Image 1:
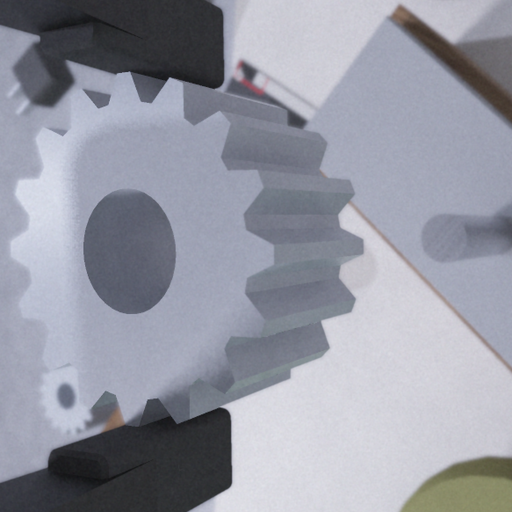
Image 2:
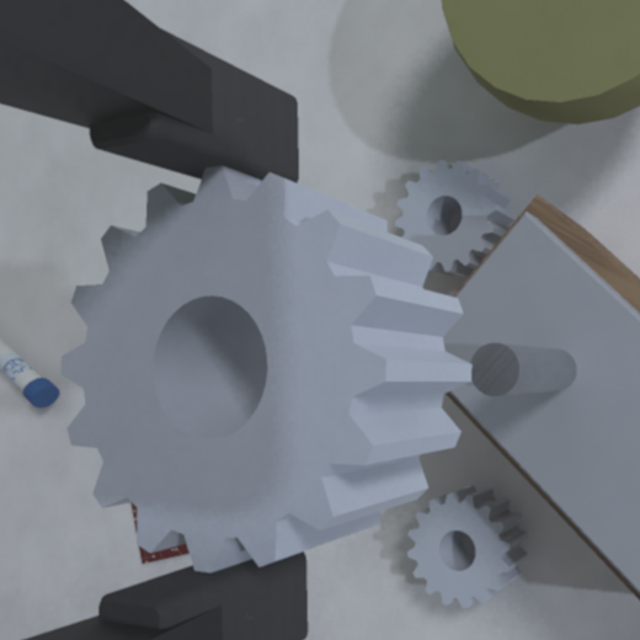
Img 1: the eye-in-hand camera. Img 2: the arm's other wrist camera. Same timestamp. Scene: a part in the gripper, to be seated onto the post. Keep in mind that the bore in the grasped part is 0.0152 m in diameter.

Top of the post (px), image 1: (443, 238)
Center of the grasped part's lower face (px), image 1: (238, 244)
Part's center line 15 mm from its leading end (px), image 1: (160, 249)
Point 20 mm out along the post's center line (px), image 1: (410, 239)
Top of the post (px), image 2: (494, 369)
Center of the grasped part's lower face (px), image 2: (323, 370)
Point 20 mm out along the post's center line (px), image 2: (456, 369)
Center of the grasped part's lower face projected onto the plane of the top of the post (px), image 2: (515, 370)
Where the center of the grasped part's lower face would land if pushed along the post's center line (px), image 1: (424, 237)

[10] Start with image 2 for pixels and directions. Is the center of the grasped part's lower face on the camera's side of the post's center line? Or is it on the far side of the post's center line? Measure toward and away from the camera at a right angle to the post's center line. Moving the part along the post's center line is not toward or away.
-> Camera's side
